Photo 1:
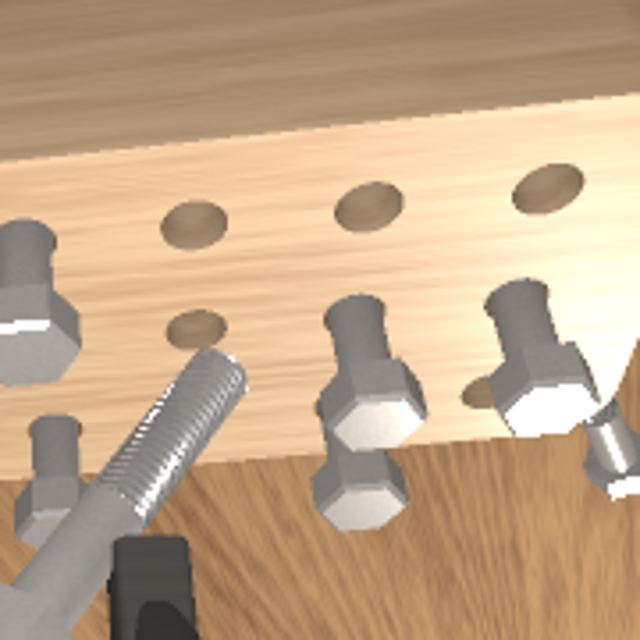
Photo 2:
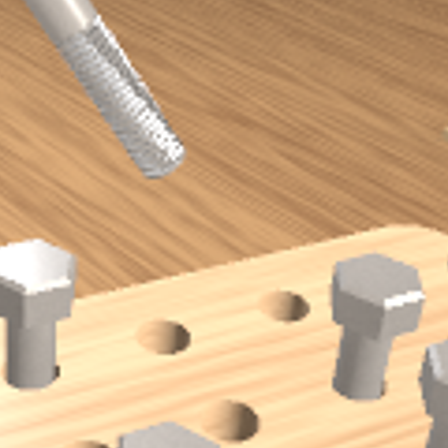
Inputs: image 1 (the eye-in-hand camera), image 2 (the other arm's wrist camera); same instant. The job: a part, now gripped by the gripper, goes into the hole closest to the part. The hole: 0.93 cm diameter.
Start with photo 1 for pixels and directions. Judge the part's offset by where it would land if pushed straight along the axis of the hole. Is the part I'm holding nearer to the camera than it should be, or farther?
It's nearer than it should be.

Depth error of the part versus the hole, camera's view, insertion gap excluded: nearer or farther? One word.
nearer

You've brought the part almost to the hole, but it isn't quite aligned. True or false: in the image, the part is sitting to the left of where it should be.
False

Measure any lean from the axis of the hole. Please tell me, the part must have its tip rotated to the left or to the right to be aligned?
To the left.

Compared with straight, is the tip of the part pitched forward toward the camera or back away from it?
The tip is pitched back away from the camera.
